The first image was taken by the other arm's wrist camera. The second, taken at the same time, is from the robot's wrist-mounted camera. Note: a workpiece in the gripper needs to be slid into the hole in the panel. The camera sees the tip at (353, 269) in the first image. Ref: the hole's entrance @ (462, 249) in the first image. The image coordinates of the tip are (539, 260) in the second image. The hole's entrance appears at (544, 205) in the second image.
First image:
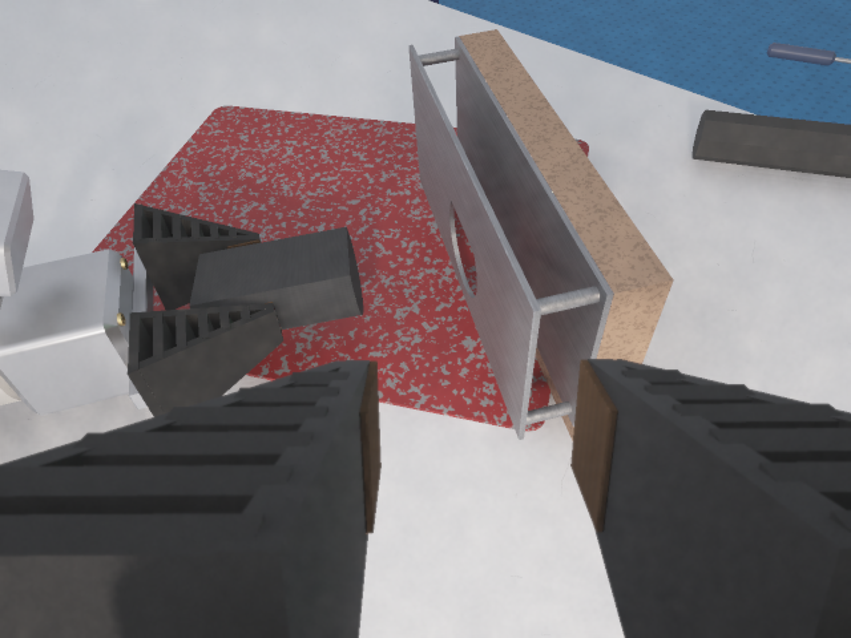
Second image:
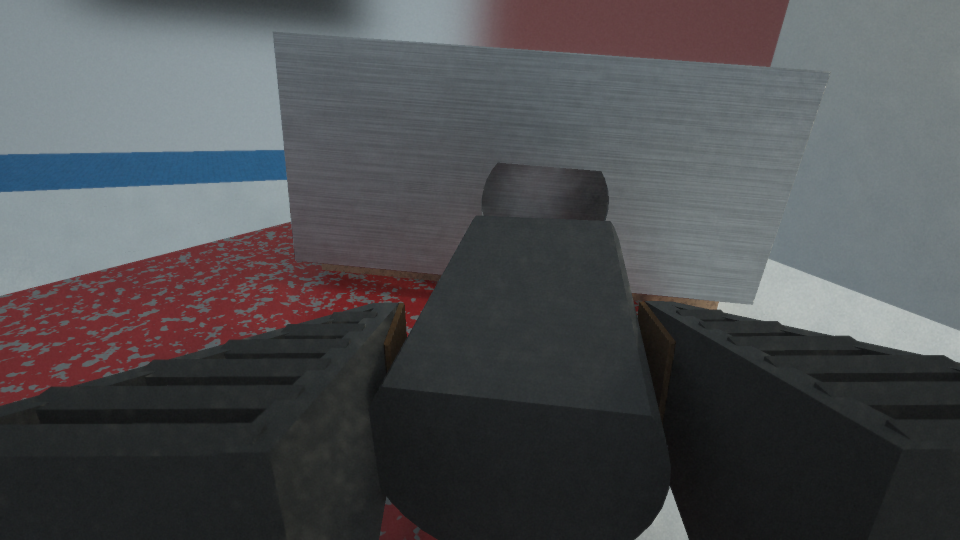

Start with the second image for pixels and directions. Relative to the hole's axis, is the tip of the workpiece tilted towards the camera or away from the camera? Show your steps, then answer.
If it were straight, the workpiece would be seen about 22° from end-on
It's seen about 25° from end-on
Its back end leans 25 - 22 = 3° away from the camera, so its tip points towards the camera
Answer: Towards
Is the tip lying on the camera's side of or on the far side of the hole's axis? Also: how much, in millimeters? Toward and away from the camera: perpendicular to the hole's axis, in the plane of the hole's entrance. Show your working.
The second image: tip at (539, 260), hole at (544, 205)
The first image: tip at (353, 269), hole at (462, 249)
Let g be the gap along the axis, d the offset away from the second image's camera, and s the offset to the right in the second image
s ≈ -3.2 mm
In the second image it looks 13.2 mm out along the axis: 0.27 g + 0.96 d + 0.04 s = 13.2
In the first image it looks 46.7 mm out along the axis: 0.98 g + 0.1 d - 0.16 s = 46.7
Solving: g = 47.1 mm, d = 0.6 mm
Answer: Far side, 0.6 mm
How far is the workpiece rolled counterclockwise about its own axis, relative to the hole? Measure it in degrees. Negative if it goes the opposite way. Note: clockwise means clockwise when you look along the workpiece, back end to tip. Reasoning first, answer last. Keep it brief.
Across its tip, its midline runs from (463, 256) to (620, 265)
Matched to the hole, that would run from (463, 250) to (619, 270)
So it's rolled about 4° counterclockwise
Answer: 4
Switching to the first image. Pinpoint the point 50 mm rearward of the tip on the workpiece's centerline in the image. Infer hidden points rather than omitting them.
(237, 291)
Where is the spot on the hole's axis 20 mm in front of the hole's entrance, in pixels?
(417, 259)
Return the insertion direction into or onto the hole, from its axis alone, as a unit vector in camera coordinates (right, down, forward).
[0.97, -0.22, 0.10]
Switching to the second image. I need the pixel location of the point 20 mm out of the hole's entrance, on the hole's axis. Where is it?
(547, 223)
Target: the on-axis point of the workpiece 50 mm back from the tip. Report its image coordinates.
(519, 395)
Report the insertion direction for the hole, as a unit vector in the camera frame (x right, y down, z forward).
[0.08, -0.39, 0.92]
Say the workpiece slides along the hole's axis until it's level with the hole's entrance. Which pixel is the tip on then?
(535, 208)
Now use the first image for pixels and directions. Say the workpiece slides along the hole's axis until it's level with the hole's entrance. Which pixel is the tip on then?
(460, 247)
